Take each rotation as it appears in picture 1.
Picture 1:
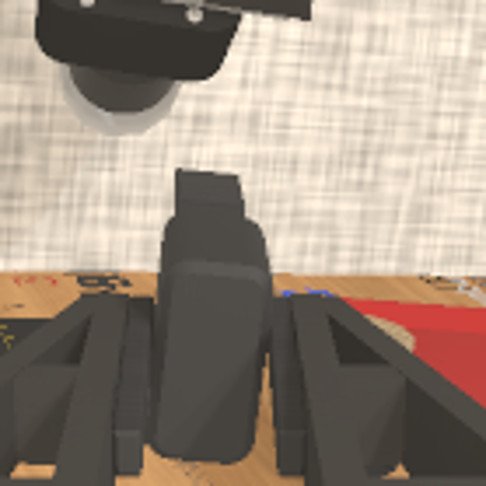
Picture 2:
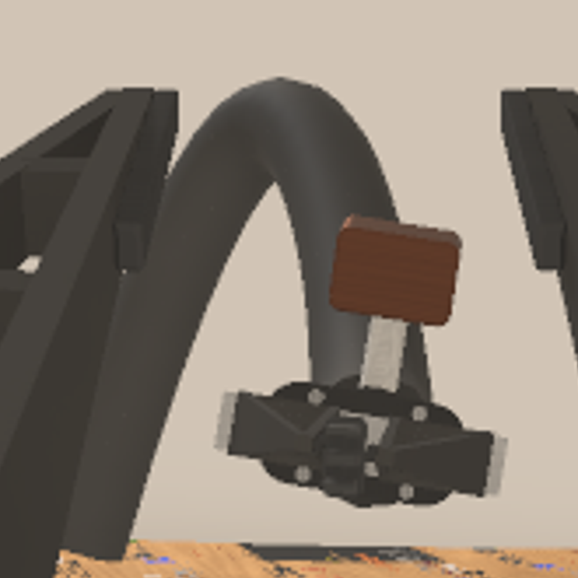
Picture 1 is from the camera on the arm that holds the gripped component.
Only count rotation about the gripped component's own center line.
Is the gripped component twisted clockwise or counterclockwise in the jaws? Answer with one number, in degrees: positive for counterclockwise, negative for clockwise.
-6
